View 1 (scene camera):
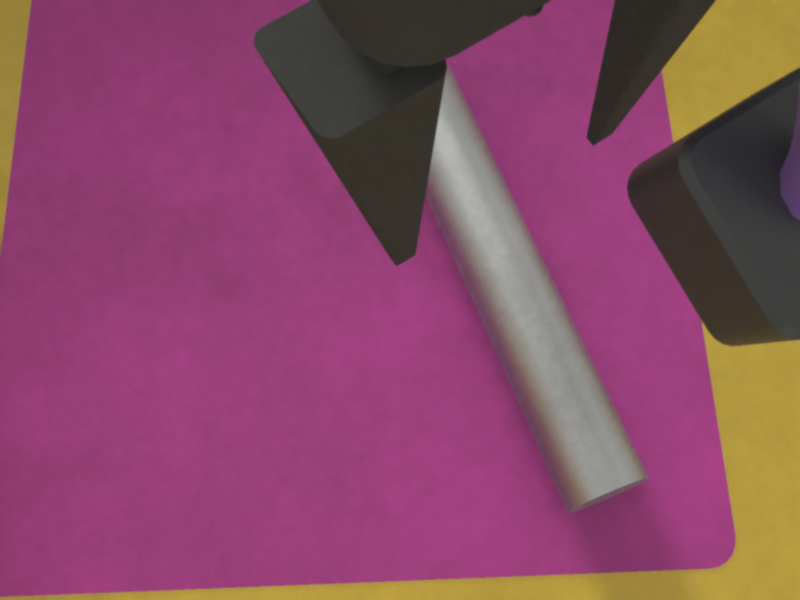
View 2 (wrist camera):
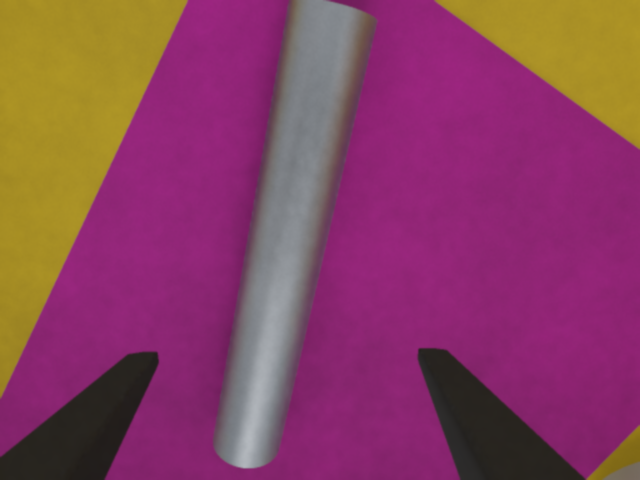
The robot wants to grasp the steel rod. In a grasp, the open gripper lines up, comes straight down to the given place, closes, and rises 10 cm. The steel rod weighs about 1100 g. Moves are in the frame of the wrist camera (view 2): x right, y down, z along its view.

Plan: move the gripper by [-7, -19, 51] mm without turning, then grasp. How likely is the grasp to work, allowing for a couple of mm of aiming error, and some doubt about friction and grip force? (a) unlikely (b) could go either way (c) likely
a
